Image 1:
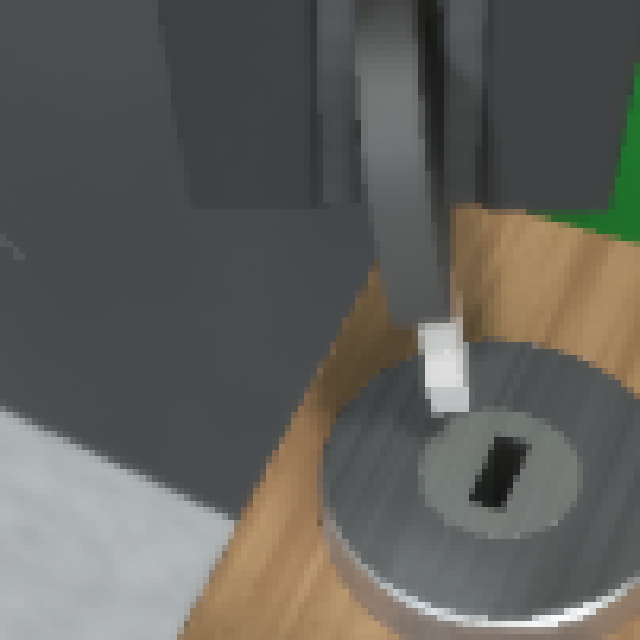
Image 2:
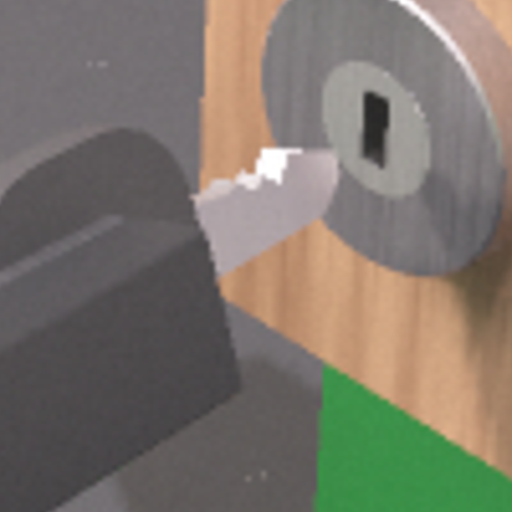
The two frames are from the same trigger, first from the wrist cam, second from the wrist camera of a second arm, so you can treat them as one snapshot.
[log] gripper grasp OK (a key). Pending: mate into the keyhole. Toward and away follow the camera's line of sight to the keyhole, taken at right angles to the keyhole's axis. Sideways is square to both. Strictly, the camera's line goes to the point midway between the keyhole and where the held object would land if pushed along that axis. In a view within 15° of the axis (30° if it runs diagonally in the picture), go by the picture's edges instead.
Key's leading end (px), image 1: (450, 401)
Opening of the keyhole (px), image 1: (499, 472)
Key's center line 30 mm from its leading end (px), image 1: (411, 128)
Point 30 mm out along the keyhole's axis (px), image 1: (518, 215)
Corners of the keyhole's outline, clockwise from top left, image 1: (497, 433), (531, 443), (502, 512), (467, 501)
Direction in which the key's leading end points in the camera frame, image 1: [0.15, 0.66, 0.74]
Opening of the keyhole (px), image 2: (375, 129)
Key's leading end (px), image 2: (325, 162)
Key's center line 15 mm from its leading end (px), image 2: (218, 224)
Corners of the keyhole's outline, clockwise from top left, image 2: (365, 87), (390, 100), (385, 170), (360, 157)
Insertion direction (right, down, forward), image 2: [0.76, -0.30, 0.57]
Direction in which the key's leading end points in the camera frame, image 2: [0.69, -0.27, 0.67]
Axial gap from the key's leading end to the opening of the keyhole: 10.7 mm
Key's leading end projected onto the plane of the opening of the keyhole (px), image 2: (407, 118)
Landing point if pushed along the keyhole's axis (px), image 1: (447, 485)

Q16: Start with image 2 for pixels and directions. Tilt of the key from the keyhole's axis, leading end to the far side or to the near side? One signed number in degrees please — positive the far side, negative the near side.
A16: 7

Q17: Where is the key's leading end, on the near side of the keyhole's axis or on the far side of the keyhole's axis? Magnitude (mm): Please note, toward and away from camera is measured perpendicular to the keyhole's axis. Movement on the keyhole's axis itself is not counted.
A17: Near side, 4.5 mm

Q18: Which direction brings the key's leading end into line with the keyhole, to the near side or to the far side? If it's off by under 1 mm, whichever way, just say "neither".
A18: Far side

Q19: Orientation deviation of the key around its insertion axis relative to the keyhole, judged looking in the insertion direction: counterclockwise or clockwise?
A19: counterclockwise

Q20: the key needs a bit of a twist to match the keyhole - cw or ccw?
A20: cw
